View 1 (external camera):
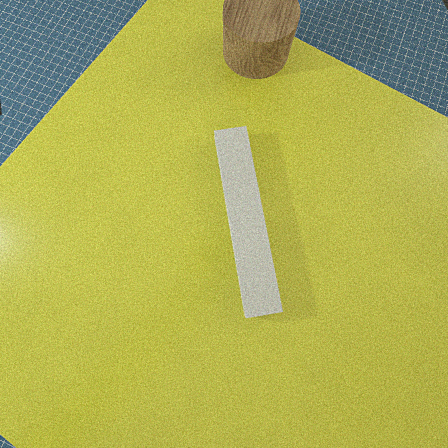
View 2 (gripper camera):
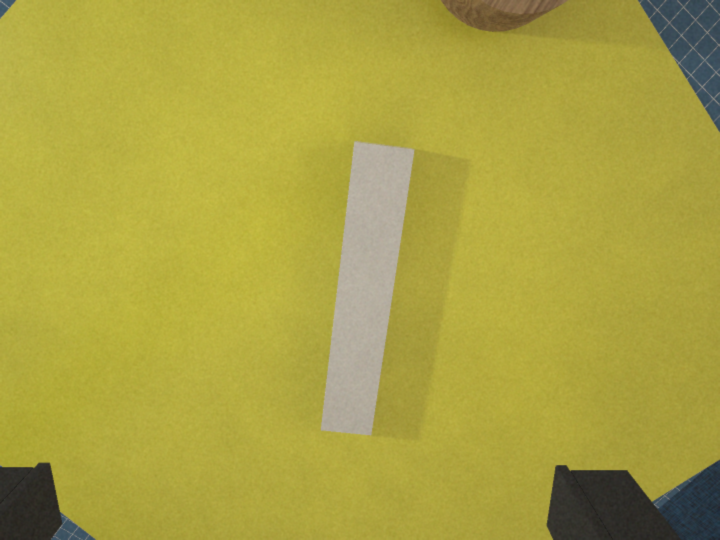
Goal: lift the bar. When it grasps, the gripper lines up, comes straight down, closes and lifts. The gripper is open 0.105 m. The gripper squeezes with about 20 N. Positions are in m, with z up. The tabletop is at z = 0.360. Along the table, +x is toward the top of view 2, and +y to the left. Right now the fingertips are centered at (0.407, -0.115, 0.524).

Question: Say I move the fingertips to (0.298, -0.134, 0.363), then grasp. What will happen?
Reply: The fingers miss it, and close on air.
